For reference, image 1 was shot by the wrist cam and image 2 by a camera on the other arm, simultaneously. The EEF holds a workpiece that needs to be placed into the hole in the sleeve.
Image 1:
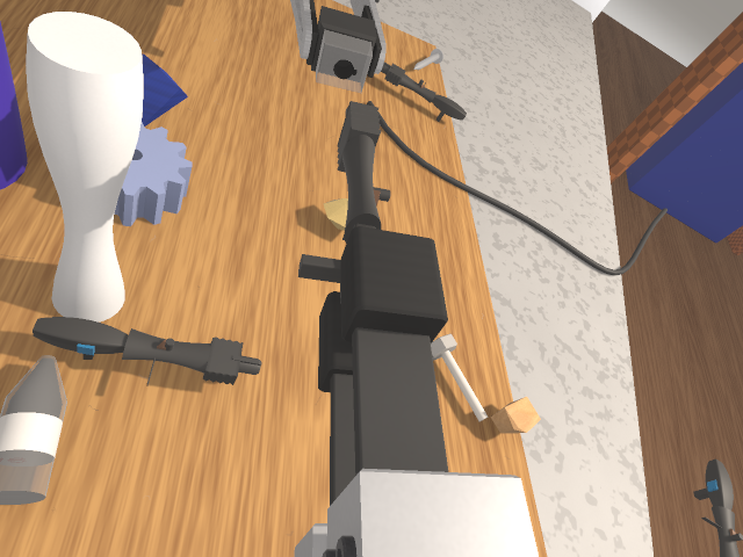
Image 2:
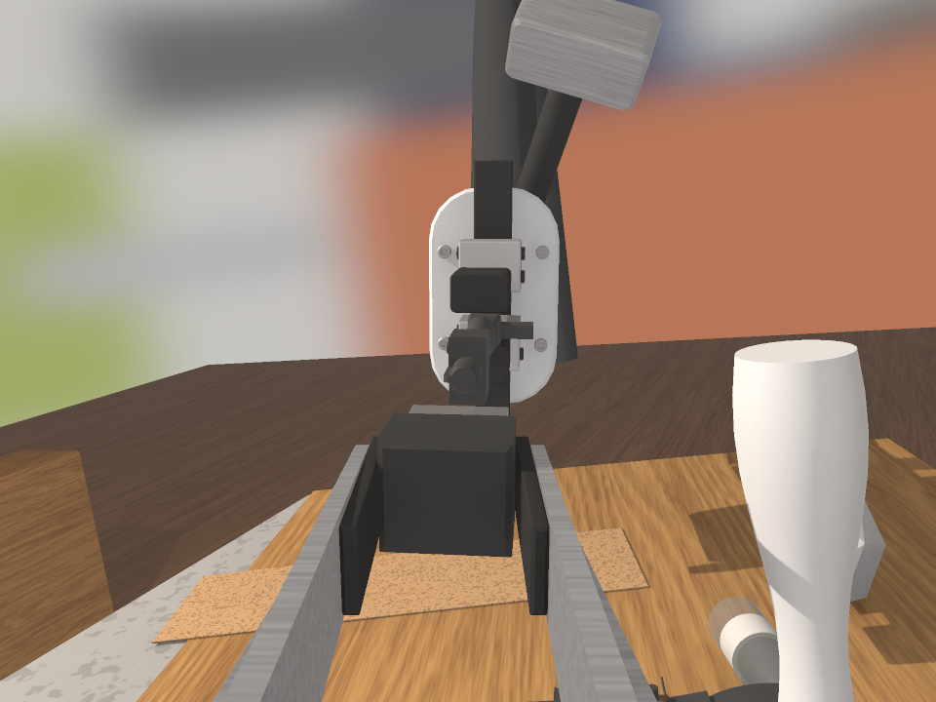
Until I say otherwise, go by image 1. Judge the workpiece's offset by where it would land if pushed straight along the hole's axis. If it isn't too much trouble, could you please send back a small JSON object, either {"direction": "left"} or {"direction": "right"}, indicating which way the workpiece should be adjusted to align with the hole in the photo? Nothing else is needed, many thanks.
{"direction": "left"}
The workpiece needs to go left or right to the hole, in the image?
Left
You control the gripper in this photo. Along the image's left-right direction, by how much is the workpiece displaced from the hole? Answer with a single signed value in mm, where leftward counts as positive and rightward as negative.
-3 mm
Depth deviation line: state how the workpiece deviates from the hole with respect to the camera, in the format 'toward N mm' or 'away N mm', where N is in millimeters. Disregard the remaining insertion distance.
toward 3 mm
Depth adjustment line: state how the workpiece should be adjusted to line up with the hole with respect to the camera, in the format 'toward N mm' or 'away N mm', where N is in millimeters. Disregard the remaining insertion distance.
away 3 mm
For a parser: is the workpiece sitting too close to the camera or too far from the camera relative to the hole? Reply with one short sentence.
It is too close to the camera.
